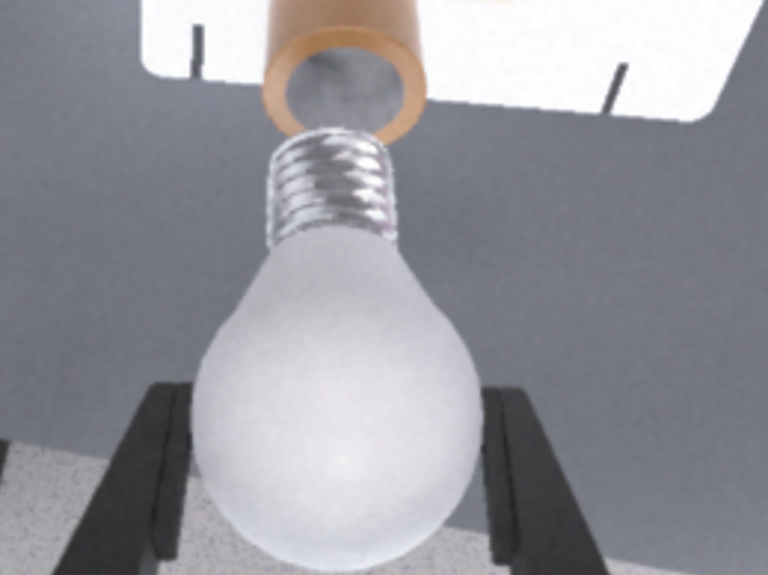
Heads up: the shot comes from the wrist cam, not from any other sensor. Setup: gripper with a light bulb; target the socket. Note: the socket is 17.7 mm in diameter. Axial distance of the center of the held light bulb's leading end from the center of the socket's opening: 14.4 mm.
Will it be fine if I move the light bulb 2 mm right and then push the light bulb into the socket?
No. Tilt the light bulb's tail end 6 deg towards the camera, pivoting on its leading end. Then make that move, and slide it straight in.
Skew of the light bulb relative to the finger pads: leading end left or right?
left
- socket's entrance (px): (345, 94)
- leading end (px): (330, 163)
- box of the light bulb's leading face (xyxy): [273, 125, 386, 198]
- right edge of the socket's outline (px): (405, 94)
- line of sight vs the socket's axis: 40 deg
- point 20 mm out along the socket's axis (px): (347, 192)
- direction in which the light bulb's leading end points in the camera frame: [-0.04, -0.74, 0.67]
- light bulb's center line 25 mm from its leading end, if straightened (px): (330, 309)
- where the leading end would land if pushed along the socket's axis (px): (329, 95)
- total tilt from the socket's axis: 6 deg
